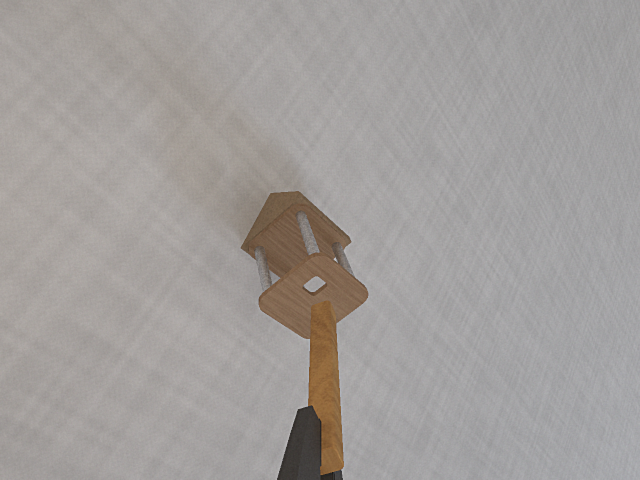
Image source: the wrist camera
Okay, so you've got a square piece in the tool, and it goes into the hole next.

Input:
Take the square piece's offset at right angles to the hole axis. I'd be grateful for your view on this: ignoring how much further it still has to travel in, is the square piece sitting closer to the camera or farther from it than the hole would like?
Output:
farther
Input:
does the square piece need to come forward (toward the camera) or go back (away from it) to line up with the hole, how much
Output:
forward, 0.9 mm
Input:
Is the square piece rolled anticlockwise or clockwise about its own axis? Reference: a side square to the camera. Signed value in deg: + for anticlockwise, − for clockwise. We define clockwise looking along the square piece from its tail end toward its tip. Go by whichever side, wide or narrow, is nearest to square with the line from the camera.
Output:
20
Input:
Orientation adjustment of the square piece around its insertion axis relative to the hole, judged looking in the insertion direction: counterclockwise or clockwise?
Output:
counterclockwise
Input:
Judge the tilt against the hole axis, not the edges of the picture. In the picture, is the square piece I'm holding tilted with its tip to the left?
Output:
No
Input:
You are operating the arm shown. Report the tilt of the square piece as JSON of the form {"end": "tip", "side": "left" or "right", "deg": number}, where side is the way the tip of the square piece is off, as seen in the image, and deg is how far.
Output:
{"end": "tip", "side": "right", "deg": 9}
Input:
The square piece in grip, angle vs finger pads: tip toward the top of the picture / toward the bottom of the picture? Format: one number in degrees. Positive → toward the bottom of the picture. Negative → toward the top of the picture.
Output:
0
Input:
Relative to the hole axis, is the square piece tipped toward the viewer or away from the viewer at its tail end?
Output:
toward
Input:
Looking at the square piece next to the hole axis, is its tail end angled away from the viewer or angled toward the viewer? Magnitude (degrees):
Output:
toward, 17 degrees
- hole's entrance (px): [314, 286]
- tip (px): [323, 310]
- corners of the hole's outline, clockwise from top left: [300, 287], [316, 275], [329, 285], [313, 297]
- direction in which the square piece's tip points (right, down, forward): [0.00, -0.39, 0.92]
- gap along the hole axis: 14.3 mm
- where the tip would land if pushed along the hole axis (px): [315, 287]
